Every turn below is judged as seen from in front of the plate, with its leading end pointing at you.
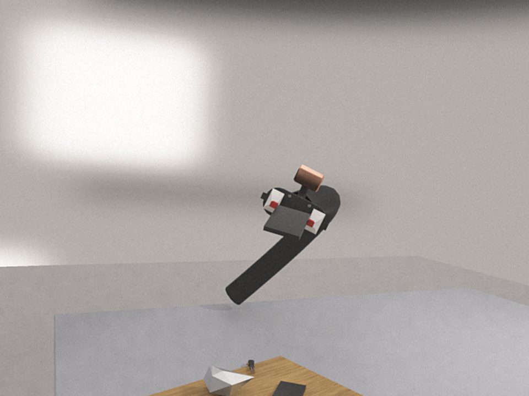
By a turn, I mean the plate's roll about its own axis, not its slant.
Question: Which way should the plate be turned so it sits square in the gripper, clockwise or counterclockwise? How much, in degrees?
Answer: Clockwise, 12°
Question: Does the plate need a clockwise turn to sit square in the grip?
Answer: Yes
